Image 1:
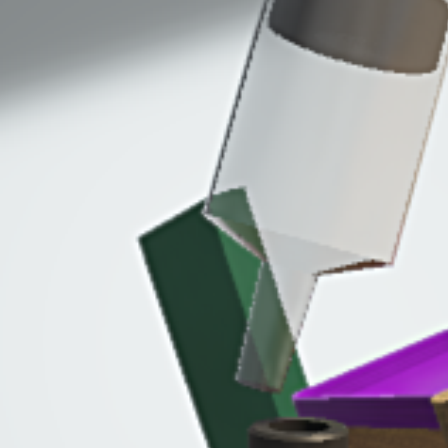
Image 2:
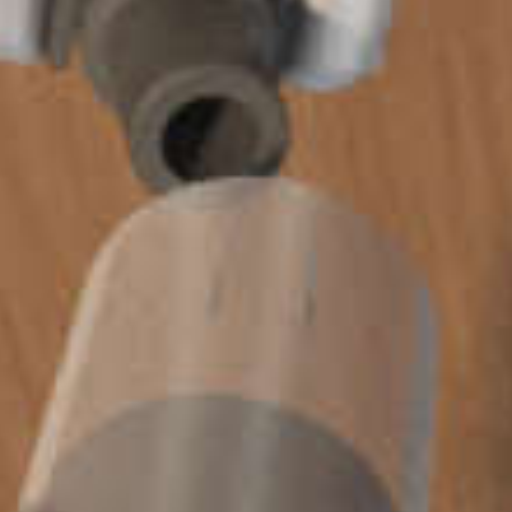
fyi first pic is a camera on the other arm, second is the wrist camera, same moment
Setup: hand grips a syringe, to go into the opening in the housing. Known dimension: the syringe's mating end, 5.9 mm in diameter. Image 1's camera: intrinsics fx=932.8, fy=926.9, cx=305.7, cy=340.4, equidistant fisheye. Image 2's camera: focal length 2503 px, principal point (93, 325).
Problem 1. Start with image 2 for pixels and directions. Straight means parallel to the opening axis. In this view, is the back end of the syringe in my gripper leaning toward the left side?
Yes
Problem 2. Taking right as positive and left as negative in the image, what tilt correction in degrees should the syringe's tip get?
-13°
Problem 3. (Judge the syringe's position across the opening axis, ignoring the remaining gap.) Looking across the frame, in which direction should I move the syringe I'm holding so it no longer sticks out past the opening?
To the left.
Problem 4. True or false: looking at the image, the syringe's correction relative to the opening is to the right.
False
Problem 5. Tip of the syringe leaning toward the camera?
No
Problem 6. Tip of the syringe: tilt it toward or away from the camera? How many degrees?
Toward, 5°
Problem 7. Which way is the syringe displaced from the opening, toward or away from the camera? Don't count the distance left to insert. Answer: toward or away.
away
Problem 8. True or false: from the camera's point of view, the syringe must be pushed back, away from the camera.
False
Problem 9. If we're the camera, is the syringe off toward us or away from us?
away from us
